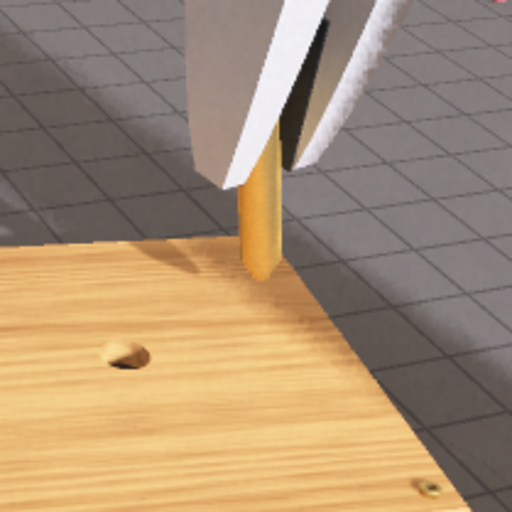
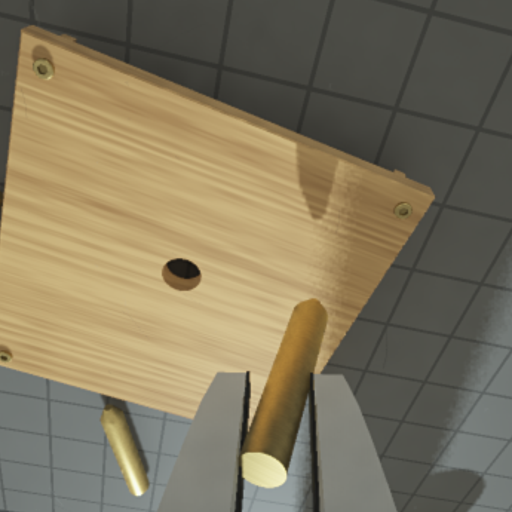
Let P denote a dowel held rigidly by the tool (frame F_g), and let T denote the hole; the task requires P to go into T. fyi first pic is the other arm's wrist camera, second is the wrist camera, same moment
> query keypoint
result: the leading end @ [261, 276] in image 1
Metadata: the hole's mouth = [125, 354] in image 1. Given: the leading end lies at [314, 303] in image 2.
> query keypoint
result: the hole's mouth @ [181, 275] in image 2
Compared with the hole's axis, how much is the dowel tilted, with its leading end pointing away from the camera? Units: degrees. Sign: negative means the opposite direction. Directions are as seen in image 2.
1
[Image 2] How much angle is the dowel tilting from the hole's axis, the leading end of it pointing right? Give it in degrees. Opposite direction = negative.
13
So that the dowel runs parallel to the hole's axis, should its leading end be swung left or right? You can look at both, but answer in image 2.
left
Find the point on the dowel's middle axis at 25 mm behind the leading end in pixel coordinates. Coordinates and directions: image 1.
[258, 174]
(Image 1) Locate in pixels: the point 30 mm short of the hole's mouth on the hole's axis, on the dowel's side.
[144, 223]
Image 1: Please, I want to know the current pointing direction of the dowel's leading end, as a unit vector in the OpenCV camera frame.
[0.14, 0.78, 0.61]
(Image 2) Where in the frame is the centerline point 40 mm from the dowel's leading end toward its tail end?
[274, 426]
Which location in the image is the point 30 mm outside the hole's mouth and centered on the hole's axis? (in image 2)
[157, 355]
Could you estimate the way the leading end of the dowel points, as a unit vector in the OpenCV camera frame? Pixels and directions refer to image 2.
[0.25, -0.51, 0.82]
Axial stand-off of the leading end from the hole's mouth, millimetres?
9 mm
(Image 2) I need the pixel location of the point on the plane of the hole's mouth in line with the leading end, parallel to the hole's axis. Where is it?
[312, 281]
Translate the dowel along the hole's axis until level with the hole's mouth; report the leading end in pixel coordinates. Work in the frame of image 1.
[253, 314]
